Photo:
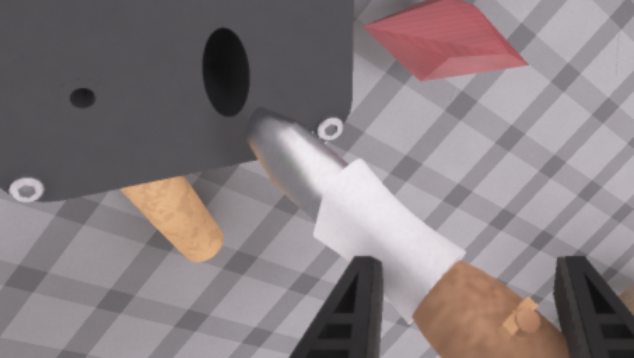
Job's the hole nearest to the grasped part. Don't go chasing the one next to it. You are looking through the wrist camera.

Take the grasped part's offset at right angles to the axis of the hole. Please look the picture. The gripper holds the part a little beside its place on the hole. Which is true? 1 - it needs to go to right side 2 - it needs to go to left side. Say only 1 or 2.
2
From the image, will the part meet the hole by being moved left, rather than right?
Yes
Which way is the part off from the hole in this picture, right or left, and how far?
Right, 1 mm
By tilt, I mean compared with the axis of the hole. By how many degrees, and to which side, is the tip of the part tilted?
20° to the left
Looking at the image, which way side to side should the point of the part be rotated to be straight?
Right
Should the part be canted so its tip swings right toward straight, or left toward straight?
Right
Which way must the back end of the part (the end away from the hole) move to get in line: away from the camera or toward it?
Toward it
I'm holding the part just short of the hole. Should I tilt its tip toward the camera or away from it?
Away from the camera.
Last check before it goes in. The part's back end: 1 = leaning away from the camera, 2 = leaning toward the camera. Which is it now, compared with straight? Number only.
1
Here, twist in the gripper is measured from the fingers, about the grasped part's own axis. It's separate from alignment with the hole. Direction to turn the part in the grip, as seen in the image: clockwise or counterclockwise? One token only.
counterclockwise
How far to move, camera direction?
5 mm toward the camera.
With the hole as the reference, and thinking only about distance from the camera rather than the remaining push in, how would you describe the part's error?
Further from the camera than the target
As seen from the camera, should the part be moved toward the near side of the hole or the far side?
near
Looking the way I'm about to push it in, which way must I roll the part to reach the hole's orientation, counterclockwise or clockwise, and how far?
Clockwise, 4°.
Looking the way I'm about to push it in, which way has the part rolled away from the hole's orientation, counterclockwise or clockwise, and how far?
Counterclockwise, 4°.
